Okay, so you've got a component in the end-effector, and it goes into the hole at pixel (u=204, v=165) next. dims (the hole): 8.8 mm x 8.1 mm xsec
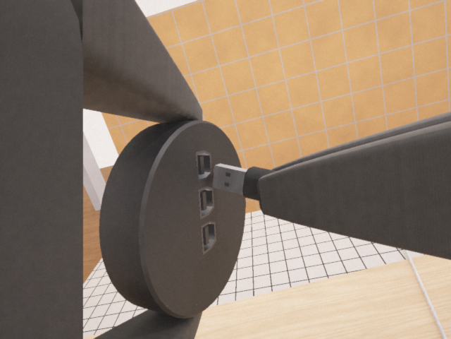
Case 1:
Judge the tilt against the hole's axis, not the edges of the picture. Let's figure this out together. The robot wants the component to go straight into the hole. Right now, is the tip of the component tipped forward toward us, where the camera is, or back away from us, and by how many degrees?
Forward toward us, 4 degrees.
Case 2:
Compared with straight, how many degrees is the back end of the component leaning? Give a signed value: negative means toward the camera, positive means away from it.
+4°
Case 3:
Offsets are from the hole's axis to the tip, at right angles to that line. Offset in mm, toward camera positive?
-5.4 mm
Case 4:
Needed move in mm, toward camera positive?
5.4 mm
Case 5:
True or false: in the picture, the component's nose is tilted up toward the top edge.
True
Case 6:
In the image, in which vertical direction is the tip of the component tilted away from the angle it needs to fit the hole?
Up
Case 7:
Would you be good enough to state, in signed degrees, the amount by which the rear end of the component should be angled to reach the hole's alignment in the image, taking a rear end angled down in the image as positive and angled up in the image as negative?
-10°
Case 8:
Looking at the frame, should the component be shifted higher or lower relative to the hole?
Higher
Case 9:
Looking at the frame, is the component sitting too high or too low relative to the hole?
Too low
